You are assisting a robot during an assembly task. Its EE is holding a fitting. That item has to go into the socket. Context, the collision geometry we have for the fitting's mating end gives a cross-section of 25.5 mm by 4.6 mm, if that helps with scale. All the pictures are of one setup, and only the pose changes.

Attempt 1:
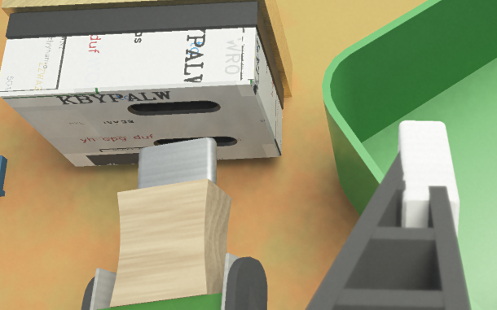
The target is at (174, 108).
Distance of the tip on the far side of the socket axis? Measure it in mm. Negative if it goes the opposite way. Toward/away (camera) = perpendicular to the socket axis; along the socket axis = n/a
-5.1
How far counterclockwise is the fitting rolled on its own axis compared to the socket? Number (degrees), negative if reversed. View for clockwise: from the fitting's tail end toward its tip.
9
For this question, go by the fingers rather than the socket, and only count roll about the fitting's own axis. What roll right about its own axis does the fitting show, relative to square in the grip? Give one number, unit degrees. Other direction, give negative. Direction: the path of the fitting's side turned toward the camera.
12
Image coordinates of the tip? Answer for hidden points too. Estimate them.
(177, 145)
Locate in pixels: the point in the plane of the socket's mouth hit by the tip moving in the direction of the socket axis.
(181, 102)
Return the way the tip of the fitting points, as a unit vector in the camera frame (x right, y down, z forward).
[-0.09, -0.88, 0.46]

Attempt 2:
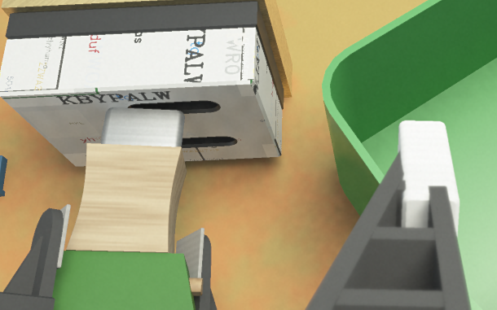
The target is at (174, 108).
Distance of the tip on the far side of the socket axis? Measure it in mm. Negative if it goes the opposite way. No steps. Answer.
3.3
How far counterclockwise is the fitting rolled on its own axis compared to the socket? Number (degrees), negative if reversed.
-9
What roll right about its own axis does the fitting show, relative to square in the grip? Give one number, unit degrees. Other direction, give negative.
-32
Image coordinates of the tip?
(146, 111)
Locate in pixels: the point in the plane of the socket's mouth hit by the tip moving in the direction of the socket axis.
(146, 110)
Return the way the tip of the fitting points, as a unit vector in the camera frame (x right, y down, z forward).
[-0.01, -0.86, 0.50]

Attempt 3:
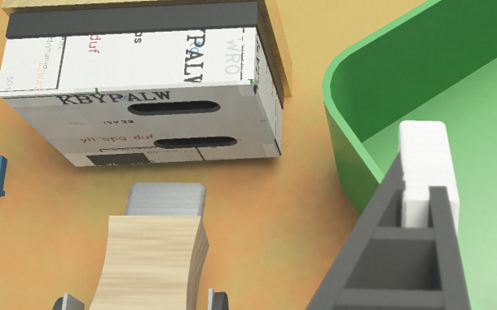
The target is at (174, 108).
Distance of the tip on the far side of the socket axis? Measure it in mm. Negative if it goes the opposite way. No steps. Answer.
16.1
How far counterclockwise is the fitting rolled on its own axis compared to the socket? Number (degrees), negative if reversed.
-4
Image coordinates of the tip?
(169, 186)
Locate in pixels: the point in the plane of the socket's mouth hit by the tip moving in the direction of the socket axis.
(174, 127)
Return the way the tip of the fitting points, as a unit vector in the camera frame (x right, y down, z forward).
[-0.01, -0.77, 0.64]

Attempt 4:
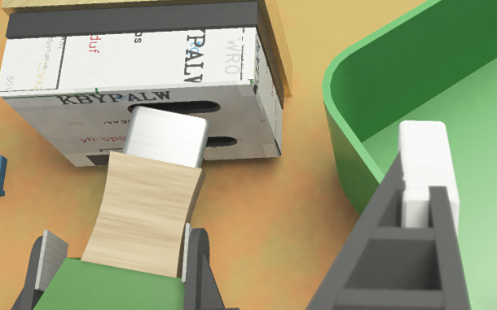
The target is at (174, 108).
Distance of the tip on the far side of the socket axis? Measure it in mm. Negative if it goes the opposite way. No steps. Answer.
-1.2
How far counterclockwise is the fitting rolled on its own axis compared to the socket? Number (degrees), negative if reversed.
-11
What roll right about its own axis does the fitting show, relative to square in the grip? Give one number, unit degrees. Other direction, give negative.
9
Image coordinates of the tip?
(172, 113)
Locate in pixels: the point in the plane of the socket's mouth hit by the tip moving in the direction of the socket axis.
(173, 106)
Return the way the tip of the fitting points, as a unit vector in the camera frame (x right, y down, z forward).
[0.18, -0.95, 0.26]

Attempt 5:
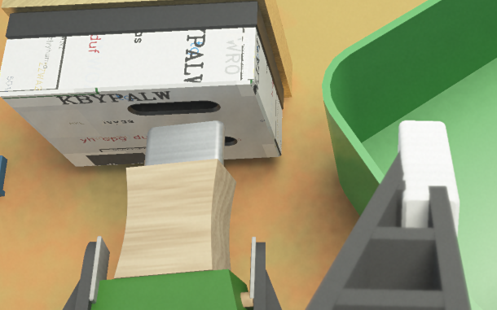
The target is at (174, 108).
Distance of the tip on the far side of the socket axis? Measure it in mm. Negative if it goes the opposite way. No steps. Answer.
-4.0
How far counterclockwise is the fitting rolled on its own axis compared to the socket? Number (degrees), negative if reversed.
6
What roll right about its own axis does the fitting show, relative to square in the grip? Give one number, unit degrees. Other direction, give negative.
-16
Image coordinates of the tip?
(186, 126)
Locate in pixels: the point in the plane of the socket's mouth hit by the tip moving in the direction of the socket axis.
(188, 104)
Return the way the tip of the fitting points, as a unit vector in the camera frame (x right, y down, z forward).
[-0.05, -0.87, 0.49]

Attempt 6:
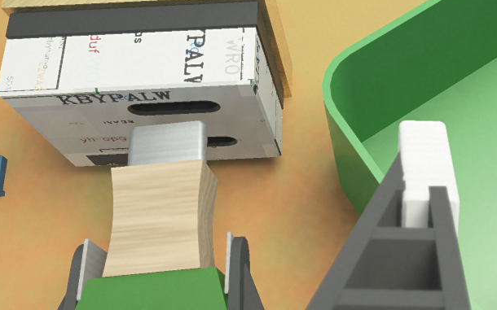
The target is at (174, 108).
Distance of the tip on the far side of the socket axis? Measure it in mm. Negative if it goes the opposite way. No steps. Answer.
1.6
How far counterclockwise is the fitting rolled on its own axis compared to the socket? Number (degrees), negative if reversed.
2
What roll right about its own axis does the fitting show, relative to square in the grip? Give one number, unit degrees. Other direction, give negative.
-2
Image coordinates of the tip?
(168, 126)
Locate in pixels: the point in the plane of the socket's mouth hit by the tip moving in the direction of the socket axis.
(170, 109)
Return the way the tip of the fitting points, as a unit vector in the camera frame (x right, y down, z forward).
[-0.08, -0.88, 0.46]
